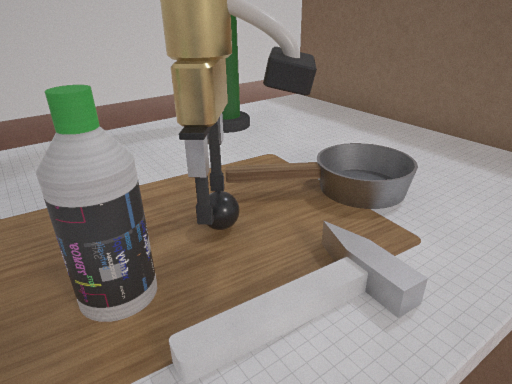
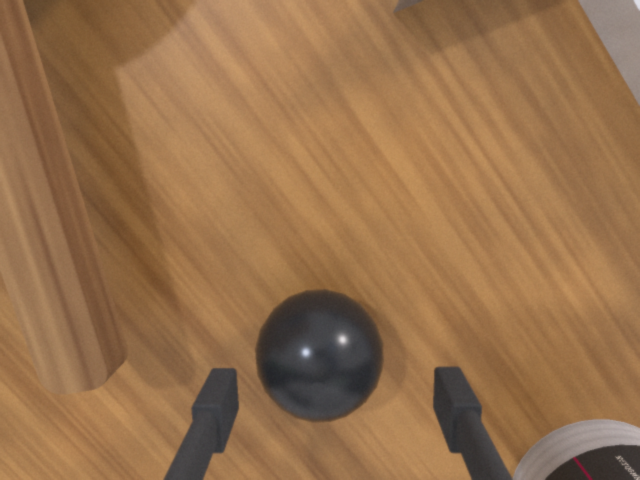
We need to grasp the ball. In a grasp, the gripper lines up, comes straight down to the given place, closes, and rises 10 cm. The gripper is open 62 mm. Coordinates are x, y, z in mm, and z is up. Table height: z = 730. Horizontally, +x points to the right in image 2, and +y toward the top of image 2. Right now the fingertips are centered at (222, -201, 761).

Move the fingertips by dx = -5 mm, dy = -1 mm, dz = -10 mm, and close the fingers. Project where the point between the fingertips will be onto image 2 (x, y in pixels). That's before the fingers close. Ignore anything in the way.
(320, 373)

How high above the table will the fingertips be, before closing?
21 mm

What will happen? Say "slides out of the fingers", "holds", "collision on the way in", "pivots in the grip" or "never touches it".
holds
